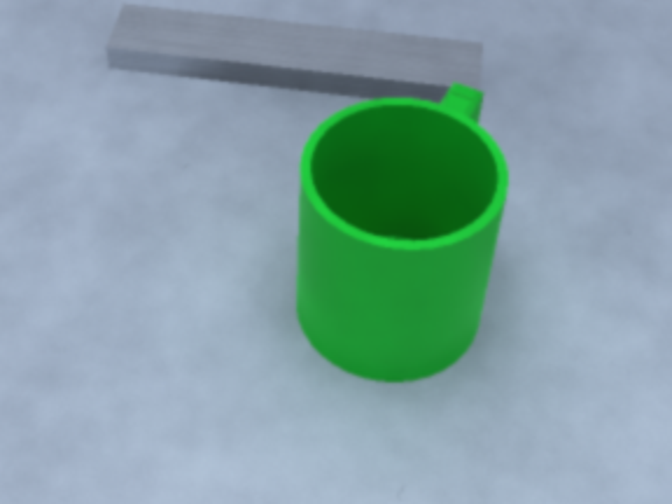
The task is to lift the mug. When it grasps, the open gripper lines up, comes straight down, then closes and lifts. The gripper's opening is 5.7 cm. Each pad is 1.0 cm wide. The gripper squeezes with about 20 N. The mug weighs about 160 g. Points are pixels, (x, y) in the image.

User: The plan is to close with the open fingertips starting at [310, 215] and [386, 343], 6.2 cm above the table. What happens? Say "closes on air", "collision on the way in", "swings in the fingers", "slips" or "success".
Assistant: collision on the way in
